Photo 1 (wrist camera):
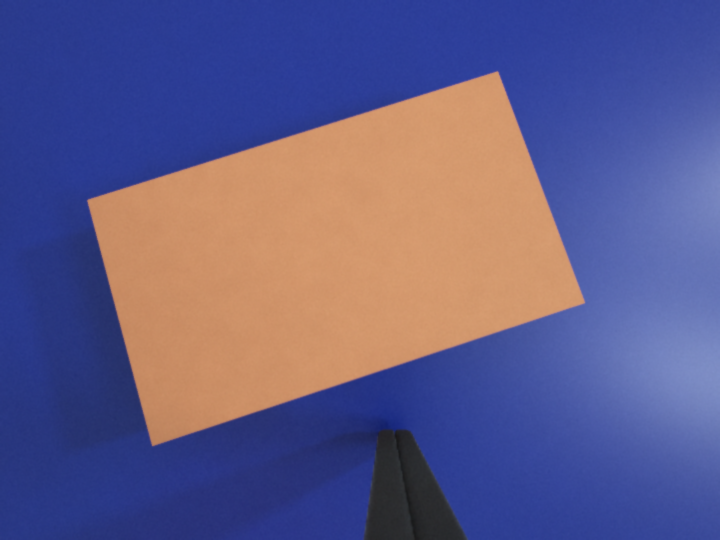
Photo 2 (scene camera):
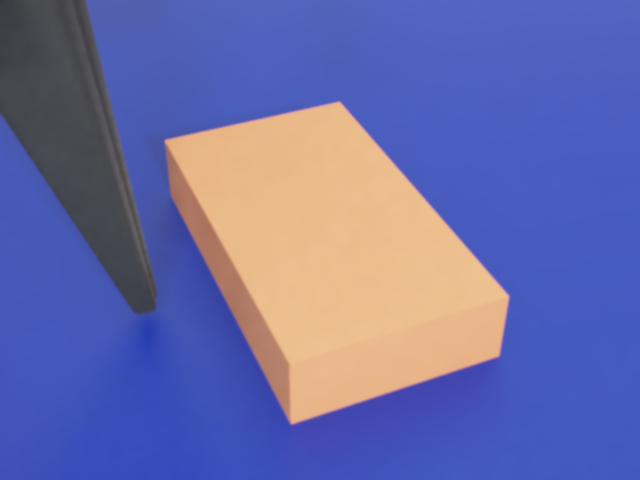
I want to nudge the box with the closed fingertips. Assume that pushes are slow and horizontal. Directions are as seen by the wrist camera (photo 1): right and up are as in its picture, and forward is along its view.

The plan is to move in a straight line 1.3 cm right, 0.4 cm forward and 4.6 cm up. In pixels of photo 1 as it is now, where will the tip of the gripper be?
[434, 286]

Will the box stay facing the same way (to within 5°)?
No

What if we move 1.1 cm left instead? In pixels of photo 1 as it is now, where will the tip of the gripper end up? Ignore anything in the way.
[357, 437]

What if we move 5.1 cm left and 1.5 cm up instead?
[226, 389]
